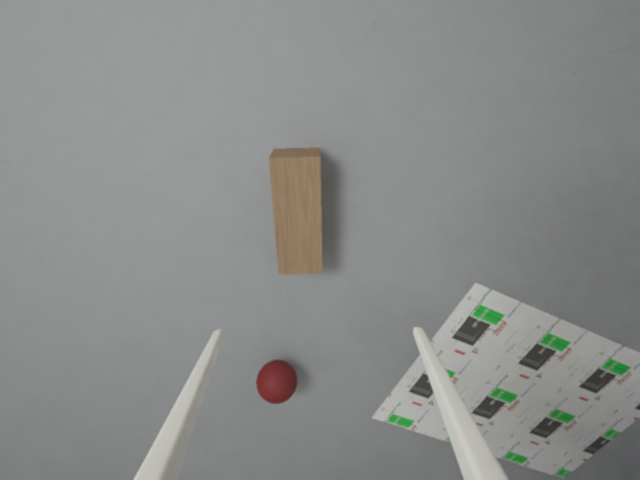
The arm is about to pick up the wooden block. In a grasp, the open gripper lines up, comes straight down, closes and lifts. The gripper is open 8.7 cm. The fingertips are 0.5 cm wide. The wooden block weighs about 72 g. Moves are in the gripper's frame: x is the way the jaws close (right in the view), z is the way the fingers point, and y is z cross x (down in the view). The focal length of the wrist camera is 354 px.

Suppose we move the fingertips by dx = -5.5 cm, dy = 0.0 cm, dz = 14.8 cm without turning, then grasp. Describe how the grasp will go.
A finger hits the wooden block on the way in.

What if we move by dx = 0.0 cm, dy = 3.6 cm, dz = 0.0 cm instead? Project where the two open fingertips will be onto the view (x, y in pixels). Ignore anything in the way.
[232, 389] and [405, 387]

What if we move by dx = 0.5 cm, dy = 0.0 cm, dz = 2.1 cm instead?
[243, 305] and [413, 302]

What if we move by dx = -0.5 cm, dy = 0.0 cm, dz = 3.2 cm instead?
[228, 292] and [389, 290]

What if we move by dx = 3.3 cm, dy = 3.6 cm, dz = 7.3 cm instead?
[302, 302] and [428, 300]
